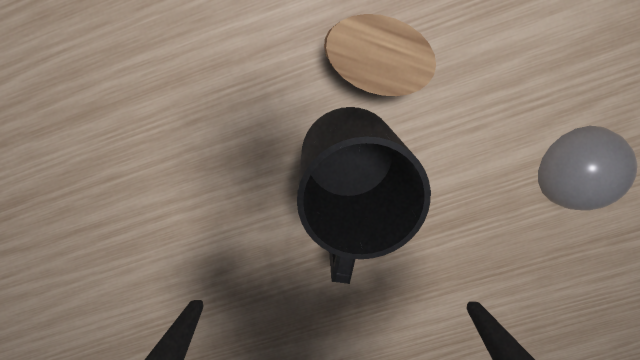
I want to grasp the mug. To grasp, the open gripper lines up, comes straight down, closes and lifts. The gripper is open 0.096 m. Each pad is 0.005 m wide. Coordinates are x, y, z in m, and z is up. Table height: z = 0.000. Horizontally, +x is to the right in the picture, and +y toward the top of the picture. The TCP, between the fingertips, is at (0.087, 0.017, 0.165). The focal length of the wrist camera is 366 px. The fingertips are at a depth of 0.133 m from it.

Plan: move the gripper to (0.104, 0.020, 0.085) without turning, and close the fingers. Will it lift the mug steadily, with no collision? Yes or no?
Yes

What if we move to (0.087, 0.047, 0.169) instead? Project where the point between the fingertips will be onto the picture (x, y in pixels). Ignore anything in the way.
(338, 238)

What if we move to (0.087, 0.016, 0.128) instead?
(331, 252)

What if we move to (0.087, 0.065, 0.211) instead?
(354, 270)

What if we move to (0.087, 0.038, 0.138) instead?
(333, 220)

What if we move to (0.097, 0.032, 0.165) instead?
(367, 271)

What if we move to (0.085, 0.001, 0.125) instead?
(327, 277)

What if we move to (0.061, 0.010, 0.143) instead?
(272, 284)

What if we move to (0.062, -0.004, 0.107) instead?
(282, 265)
